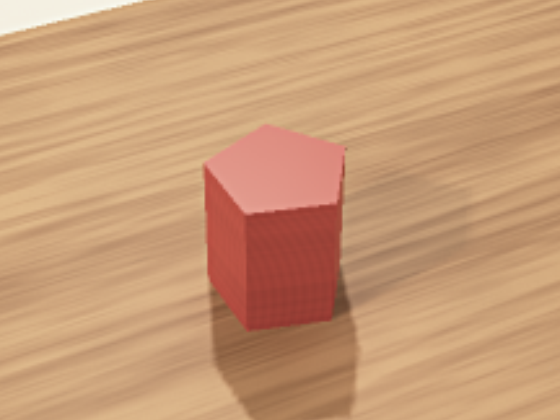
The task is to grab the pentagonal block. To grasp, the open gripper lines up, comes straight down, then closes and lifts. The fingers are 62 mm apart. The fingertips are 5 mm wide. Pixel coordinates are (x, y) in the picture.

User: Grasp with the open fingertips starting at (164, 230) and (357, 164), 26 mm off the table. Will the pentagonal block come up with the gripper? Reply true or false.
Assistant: true
